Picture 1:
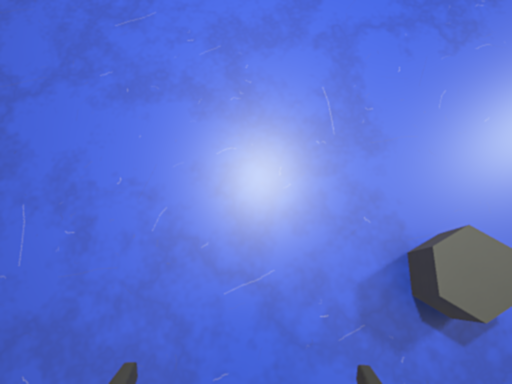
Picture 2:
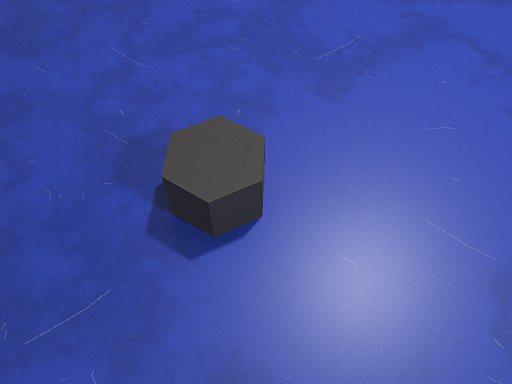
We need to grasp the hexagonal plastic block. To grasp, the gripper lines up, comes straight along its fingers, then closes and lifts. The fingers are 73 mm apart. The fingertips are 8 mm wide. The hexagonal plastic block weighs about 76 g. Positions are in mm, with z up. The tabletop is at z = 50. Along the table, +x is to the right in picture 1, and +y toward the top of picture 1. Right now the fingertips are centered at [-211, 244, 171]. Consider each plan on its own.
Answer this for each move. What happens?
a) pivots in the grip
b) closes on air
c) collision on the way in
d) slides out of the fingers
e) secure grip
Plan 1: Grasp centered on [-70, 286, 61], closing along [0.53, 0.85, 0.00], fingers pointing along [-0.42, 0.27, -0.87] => e
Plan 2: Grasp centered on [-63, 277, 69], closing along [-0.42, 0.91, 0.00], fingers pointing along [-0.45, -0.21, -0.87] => e
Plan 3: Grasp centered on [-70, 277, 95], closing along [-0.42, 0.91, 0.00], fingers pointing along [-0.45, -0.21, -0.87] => b
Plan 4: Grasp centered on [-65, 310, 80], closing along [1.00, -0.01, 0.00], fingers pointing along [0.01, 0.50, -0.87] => d
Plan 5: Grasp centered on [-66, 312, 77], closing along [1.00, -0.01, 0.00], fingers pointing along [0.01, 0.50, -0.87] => d
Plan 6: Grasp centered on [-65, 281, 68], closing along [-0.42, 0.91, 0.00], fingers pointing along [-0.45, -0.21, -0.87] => e
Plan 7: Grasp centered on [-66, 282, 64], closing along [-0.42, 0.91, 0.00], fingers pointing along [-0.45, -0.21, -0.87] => e
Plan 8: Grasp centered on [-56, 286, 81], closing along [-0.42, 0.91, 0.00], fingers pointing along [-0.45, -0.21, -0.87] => e
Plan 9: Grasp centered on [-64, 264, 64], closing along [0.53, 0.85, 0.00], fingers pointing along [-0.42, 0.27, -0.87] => c
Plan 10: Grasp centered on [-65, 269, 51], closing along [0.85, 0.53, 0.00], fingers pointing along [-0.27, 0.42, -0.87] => c
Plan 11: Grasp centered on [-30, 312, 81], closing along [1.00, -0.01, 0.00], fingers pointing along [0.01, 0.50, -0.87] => c
